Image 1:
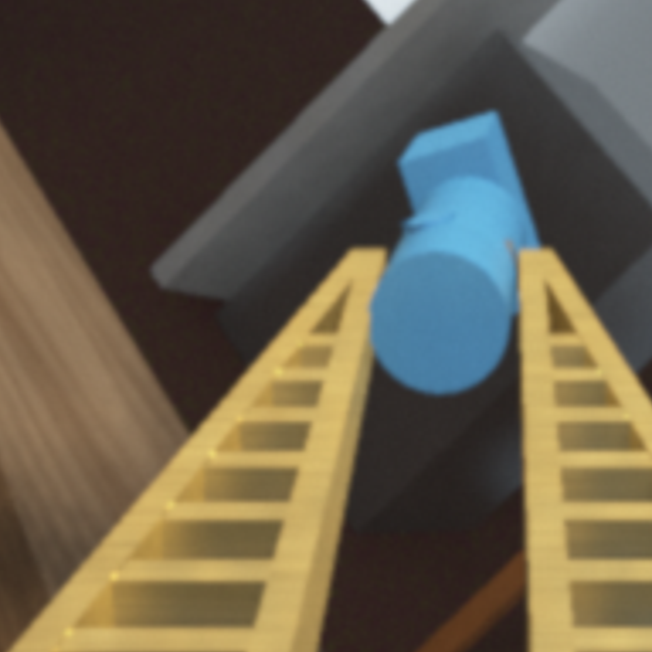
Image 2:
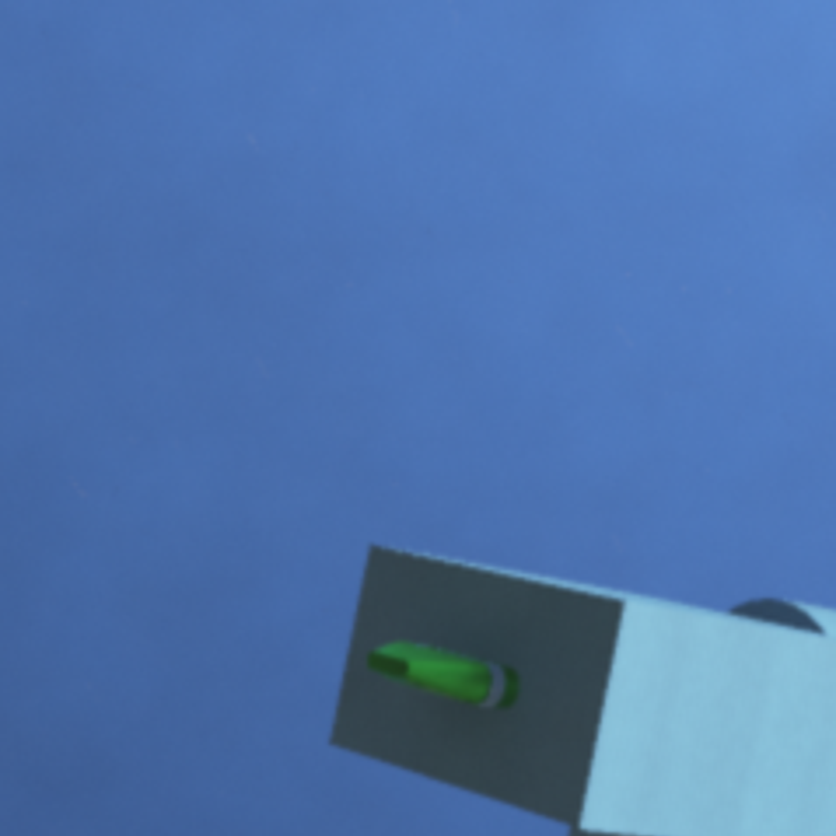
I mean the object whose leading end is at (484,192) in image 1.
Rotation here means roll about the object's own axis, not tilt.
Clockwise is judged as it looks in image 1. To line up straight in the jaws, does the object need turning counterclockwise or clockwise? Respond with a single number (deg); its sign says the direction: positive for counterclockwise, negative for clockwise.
-18
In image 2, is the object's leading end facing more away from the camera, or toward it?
Toward
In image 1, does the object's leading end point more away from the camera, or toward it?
Away
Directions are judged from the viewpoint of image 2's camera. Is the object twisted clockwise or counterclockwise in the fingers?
Clockwise
